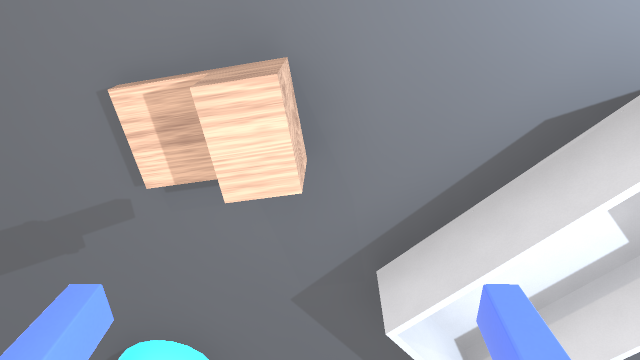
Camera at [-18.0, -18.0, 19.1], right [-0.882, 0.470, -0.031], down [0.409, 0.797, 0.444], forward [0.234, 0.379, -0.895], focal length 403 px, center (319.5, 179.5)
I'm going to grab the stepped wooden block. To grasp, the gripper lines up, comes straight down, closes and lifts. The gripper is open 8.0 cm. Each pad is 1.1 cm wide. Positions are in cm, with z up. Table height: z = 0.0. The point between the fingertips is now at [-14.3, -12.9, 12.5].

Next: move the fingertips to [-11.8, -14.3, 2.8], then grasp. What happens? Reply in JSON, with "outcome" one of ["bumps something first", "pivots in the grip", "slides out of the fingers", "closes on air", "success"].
{"outcome": "success"}
